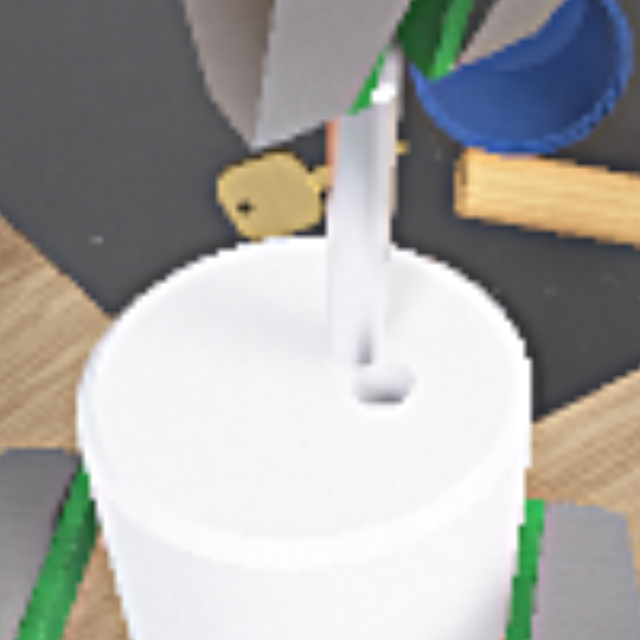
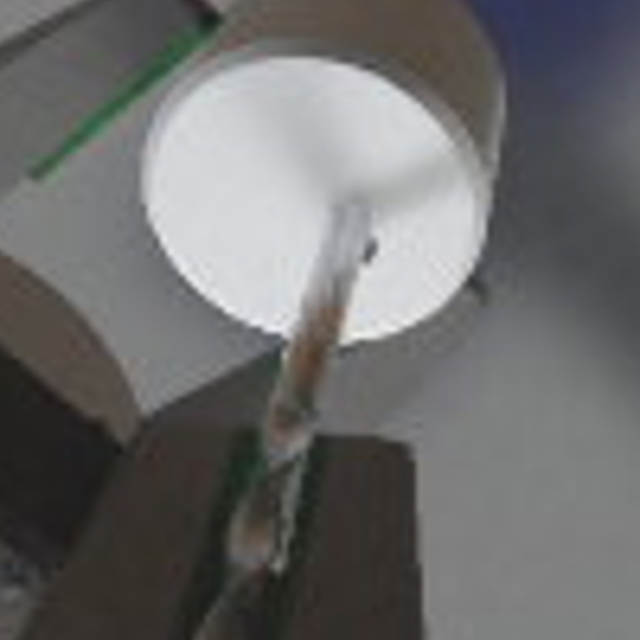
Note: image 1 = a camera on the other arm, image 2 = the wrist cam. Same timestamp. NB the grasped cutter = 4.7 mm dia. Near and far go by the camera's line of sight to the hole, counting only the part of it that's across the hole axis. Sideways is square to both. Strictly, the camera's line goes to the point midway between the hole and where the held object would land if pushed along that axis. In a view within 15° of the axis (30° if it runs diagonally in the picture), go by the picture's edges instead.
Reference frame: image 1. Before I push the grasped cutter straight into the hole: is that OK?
Not yet. Tilt the grasped cutter's rear end 3 degrees to the left and 6 degrees away from the viewer, pivoting on its leading end. Shift the grasped cutter 2.1 mm to the right and 3.2 mm toward the viewer. Then push it straight in.
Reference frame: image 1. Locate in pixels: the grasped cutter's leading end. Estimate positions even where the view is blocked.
(354, 349)
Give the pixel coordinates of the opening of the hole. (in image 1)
(381, 382)
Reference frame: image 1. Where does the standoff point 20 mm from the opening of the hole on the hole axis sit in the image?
(375, 191)
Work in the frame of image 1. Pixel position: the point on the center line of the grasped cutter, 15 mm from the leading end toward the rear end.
(359, 224)
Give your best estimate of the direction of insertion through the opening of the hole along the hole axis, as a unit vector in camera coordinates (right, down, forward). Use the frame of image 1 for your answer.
[-0.07, 0.72, 0.70]
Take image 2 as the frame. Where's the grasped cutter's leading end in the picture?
(350, 218)
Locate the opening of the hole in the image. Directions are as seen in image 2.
(351, 246)
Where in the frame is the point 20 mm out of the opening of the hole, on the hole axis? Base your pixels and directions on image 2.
(316, 354)
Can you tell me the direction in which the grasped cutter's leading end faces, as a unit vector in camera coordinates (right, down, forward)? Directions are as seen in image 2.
[0.05, -0.62, 0.78]
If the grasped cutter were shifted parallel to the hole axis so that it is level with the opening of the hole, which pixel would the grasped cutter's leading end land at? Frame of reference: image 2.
(351, 215)
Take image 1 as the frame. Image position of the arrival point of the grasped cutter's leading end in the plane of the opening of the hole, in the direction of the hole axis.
(354, 355)
